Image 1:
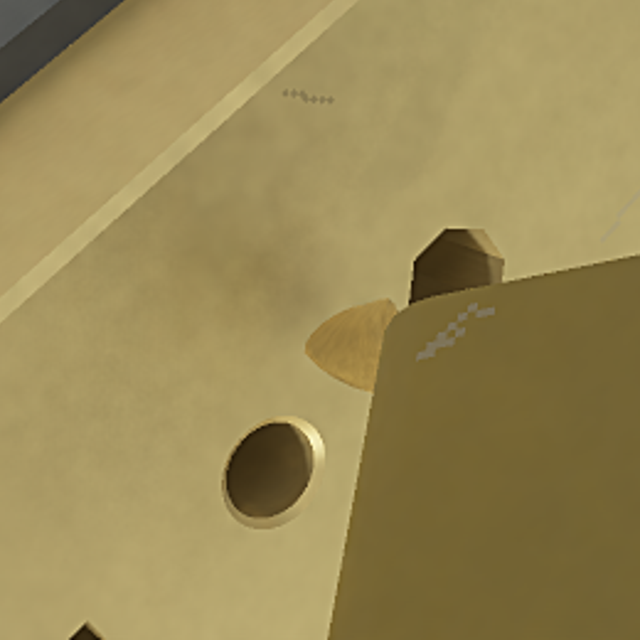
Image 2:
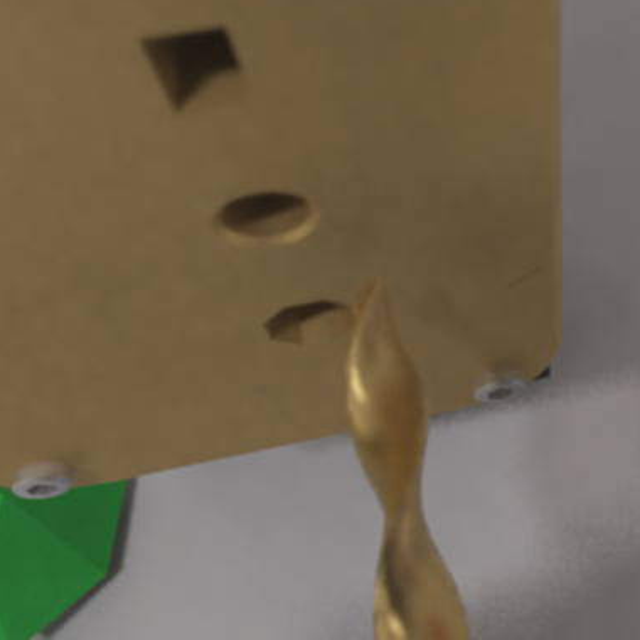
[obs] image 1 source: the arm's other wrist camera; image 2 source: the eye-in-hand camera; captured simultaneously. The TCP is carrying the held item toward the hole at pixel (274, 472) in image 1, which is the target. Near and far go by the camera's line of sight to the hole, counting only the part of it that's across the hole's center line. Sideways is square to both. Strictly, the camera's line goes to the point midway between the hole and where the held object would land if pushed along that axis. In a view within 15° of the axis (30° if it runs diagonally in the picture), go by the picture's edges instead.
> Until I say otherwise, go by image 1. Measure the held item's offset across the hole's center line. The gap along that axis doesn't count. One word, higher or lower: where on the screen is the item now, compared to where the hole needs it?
higher
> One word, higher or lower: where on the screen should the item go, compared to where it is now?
lower
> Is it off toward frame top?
Yes
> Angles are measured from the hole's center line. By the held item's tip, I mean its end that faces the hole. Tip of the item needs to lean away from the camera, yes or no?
No
